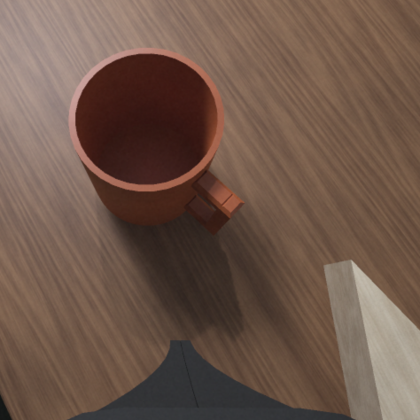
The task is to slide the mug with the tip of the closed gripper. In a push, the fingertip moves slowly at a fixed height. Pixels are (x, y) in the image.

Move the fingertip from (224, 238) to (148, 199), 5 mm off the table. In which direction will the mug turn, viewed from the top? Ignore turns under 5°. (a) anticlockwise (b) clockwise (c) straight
b

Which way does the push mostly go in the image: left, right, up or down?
left
